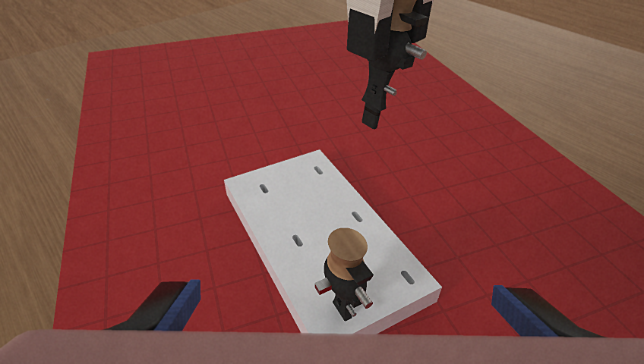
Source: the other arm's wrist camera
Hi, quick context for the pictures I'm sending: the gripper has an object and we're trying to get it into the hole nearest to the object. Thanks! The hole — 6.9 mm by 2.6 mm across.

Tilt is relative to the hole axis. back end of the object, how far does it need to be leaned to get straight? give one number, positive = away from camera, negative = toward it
-3.7°
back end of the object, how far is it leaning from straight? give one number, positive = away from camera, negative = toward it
+3.7°
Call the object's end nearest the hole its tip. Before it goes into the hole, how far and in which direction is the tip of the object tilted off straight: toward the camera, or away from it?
3.7° toward the camera
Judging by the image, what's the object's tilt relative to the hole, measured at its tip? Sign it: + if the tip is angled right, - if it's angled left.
-5.3°
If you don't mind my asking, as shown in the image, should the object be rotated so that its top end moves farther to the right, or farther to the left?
Its top end should move 5.3° farther to the left.
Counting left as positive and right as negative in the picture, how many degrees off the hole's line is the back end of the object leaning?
-5.3°
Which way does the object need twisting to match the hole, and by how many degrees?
Clockwise, 13.4°
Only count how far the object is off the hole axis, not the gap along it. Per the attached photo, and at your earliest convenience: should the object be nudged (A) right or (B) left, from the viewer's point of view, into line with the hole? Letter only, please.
B
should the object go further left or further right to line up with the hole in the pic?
further left
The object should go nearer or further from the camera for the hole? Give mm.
Further, 4.0 mm.
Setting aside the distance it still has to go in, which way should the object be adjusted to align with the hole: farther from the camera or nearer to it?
Farther
